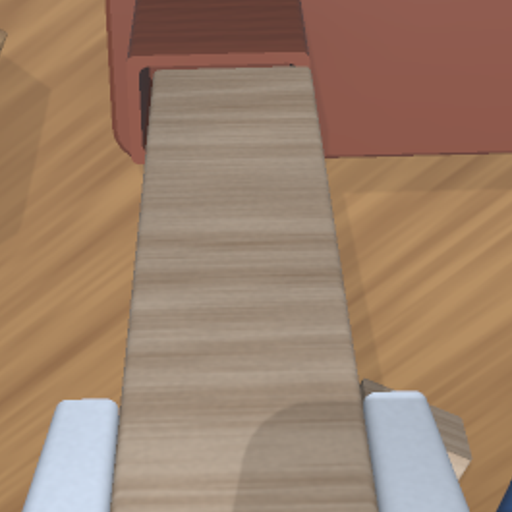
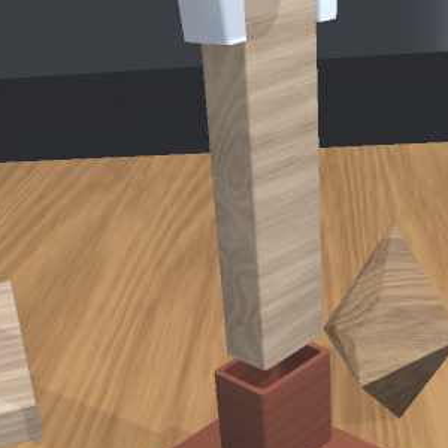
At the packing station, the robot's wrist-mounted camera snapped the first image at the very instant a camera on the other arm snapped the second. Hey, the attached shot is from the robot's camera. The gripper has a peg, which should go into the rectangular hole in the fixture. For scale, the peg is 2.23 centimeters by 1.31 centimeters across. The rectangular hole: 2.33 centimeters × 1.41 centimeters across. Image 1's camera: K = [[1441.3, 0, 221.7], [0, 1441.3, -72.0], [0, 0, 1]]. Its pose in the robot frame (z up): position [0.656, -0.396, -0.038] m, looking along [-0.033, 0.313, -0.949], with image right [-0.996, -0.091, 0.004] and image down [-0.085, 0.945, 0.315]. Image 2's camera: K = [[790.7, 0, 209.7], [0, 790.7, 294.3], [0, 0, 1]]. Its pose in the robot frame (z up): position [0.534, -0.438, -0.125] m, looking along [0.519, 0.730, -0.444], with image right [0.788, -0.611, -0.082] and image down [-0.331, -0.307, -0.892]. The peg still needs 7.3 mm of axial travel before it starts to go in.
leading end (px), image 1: [233, 110]
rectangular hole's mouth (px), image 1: [219, 108]
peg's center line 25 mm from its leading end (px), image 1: [235, 196]
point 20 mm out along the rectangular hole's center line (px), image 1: [219, 173]
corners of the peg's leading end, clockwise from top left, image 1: [152, 70], [311, 66], [311, 149], [156, 153]
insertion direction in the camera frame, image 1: [0.00, -0.31, 0.95]
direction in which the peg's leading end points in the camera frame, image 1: [0.00, -0.31, 0.95]
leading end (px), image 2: [275, 343]
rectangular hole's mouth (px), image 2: [272, 361]
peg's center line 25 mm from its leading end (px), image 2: [270, 251]
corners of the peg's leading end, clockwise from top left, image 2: [225, 353], [284, 318], [324, 333], [265, 371]
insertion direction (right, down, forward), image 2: [0.08, 0.89, 0.44]
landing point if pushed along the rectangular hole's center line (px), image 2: [276, 368]
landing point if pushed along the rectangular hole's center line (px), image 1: [232, 88]

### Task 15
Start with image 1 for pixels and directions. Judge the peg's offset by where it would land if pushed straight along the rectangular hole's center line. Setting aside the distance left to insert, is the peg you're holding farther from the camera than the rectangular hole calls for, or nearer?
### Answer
Nearer

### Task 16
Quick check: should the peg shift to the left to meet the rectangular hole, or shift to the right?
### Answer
It should shift to the left.

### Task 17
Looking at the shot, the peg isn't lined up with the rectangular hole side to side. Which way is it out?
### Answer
Right
